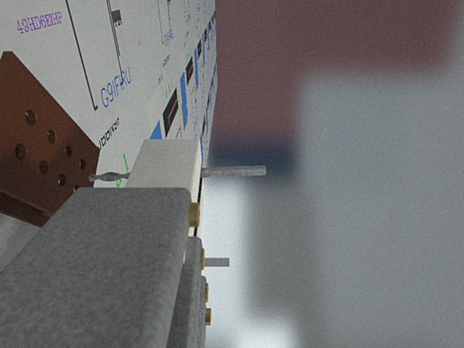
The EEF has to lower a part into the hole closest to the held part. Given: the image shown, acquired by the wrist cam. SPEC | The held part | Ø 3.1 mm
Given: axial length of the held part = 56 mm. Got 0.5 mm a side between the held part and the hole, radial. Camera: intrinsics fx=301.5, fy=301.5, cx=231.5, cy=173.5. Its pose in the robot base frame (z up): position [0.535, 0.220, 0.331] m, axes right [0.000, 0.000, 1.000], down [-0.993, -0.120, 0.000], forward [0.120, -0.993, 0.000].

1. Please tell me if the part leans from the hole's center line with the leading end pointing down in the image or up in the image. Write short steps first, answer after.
Leading end at x=89, y=177
50 mm back along its center line: x=247, y=170
If it were straight, that would be at x=248, y=177
The difference has a component of 6.6 px up in the image
At about 3.16 px/mm, that's 6.6 / 3.16 = 2.1 mm
Its tail end leans asin(2.1 / 50) = 2° that way, so its leading end points down in the image
Answer: Down

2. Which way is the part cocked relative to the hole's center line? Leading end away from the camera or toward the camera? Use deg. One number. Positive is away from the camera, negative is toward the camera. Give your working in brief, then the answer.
If it were straight, the part would be seen about 65° from end-on
It's seen about 66° from end-on
Its tail end leans 66 - 65 = 1° away from the camera, so its leading end points toward the camera
Answer: -1

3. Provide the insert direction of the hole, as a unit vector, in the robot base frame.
[0.00, 0.00, -1.00]

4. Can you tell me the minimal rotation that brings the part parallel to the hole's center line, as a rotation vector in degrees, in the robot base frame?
[0, -2, 0]
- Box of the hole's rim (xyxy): [58, 173, 66, 186]
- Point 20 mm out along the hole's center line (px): x=125, y=180
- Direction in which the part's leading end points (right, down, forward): [-1.00, 0.04, -0.01]

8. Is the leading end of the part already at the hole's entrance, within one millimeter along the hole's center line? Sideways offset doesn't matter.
No
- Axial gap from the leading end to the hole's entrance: 8.6 mm
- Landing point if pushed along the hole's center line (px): x=62, y=177
